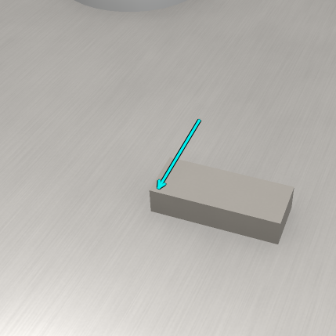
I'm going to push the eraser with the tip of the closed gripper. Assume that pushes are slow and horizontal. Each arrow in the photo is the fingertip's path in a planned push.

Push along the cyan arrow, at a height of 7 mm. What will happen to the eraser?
It slides, and turns counterclockwise by about 35° (seen from above).
